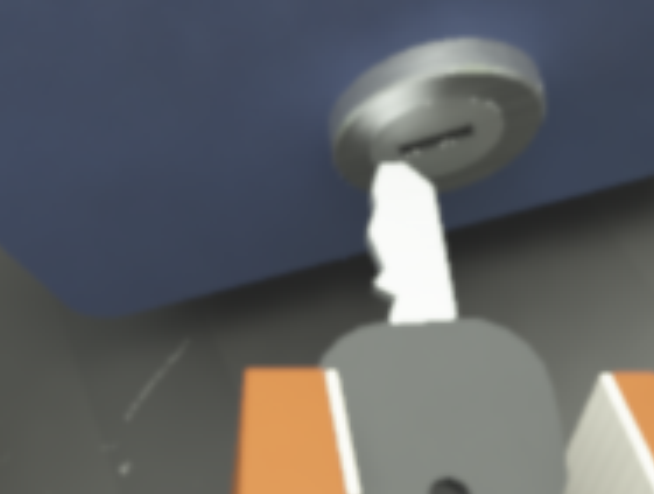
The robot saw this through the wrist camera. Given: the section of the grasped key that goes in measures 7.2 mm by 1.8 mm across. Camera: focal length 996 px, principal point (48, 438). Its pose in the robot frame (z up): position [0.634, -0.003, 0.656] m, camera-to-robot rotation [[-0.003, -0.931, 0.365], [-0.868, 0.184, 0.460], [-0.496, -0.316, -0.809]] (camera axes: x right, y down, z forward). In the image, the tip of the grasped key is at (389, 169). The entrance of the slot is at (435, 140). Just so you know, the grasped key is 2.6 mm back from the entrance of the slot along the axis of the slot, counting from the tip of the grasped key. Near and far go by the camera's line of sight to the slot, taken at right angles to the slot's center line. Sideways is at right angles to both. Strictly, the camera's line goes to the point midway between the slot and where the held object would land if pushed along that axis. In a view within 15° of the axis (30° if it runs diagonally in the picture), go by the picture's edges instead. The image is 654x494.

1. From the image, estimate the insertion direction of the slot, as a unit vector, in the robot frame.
[1.00, 0.00, 0.00]
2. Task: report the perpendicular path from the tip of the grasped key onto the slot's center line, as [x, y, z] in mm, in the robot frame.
[0.0, -4.8, -1.0]
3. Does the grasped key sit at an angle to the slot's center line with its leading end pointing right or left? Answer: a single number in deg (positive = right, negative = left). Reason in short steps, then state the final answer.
Leading end at (389, 169)
30 mm back along its center line: (434, 439)
If it were straight, that would be at (430, 433)
The difference has a component of 2.8 px right
At about 11.19 px/mm, that's 2.8 / 11.19 = 0.3 mm
Its back end leans asin(0.3 / 30) = 1° that way, so its leading end points left
Answer: -1
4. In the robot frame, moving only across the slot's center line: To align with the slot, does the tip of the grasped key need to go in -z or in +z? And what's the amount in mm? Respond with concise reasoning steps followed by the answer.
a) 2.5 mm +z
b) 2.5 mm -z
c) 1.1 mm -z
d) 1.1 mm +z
Move right ≈ 4.9 mm, along [0.00, -0.99, -0.10]
Move away from the camera ≈ 0.6 mm, along [0.00, 0.10, -0.99]
z: 4.9 × -0.1 + 0.6 × -0.99 = -1.1 mm
Answer: c
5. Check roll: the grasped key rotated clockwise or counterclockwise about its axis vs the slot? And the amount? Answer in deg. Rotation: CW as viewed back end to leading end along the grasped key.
clockwise, 26 degrees
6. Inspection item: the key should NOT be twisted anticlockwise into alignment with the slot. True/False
False
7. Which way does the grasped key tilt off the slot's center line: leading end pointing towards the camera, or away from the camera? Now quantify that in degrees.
towards, 4 degrees
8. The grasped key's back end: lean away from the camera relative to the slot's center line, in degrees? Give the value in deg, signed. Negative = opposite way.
4
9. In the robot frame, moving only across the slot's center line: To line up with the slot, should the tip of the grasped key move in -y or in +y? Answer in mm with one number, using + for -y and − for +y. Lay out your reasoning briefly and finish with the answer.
Move right ≈ 4.9 mm, along [0.00, -0.99, -0.10]
Move away from the camera ≈ 0.6 mm, along [0.00, 0.10, -0.99]
y: 4.9 × -0.99 + 0.6 × 0.1 = -4.8 mm
Answer: 4.8
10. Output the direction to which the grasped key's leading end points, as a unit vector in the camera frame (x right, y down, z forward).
[-0.04, -0.95, 0.31]
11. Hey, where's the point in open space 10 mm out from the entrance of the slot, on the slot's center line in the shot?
(449, 221)
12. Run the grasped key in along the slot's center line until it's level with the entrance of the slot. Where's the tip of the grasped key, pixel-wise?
(386, 149)
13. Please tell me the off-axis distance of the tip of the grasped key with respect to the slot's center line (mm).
4.9 mm
